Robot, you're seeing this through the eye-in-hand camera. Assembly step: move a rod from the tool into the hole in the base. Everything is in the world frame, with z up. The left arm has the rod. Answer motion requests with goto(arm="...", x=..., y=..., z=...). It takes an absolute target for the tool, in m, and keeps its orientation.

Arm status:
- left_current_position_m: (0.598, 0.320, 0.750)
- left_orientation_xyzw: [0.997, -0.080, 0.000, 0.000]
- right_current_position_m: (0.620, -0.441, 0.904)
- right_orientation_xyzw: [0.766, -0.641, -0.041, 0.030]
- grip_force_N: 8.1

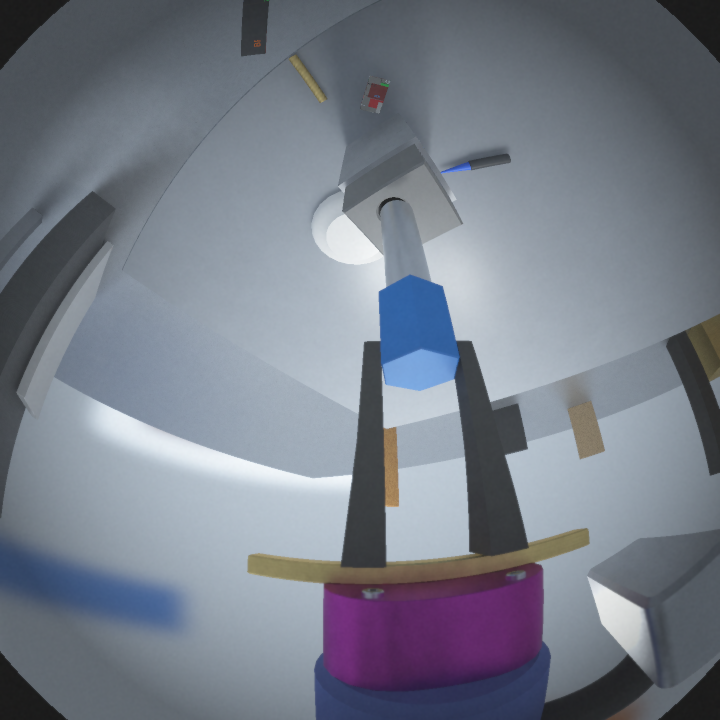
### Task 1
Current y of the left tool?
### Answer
0.320

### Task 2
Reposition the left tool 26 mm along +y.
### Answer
goto(arm="left", x=0.598, y=0.346, z=0.750)
